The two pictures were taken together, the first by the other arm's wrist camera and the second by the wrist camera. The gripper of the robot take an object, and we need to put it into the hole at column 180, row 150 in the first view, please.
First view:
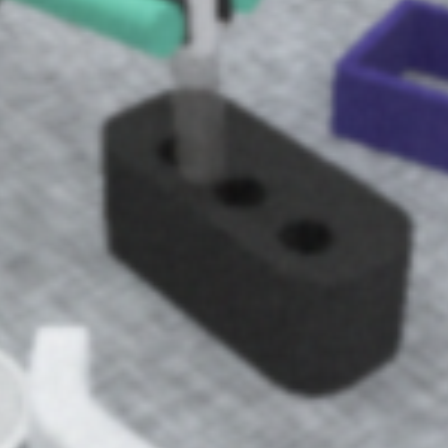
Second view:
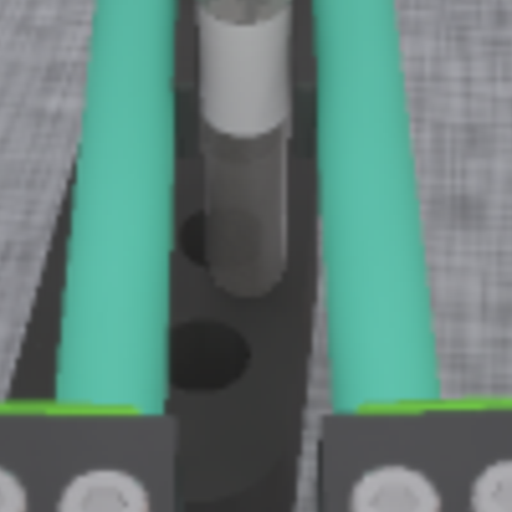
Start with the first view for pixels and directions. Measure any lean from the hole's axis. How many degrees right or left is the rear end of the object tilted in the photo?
4° left.

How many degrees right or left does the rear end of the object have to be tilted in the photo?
4° right.

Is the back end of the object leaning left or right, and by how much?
Left, 4°

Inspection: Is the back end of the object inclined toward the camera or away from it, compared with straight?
The back end is inclined 2° away from the camera.

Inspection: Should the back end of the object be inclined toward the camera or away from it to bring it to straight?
The back end should be inclined 2° toward the camera.

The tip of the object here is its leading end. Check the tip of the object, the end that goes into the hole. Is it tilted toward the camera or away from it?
Toward the camera

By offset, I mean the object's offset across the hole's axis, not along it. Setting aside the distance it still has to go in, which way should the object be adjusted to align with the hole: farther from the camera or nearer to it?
Farther

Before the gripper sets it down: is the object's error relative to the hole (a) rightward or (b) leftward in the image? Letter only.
a
